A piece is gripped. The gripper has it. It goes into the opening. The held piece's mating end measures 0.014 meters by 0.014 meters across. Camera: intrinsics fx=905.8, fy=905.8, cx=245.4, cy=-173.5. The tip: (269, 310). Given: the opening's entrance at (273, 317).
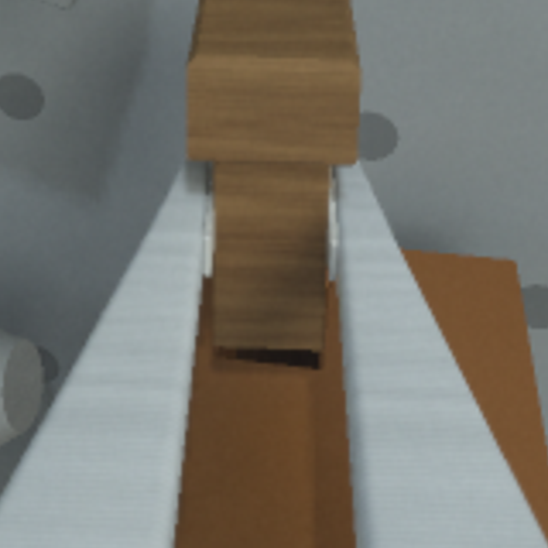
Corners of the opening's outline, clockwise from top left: (233, 275), (325, 285), (318, 365), (216, 353)
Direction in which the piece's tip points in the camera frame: [-0.01, 0.96, 0.29]
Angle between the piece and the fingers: 90°
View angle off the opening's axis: 44°
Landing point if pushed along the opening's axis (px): (269, 370)
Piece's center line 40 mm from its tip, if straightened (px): (265, 53)
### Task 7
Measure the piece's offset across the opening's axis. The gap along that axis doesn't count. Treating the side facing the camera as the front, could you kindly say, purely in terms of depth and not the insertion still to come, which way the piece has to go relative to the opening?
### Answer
Toward the back
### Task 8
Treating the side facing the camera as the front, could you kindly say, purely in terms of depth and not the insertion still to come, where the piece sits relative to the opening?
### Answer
In front of it
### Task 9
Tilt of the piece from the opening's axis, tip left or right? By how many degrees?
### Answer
Left, 1°
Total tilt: 2°
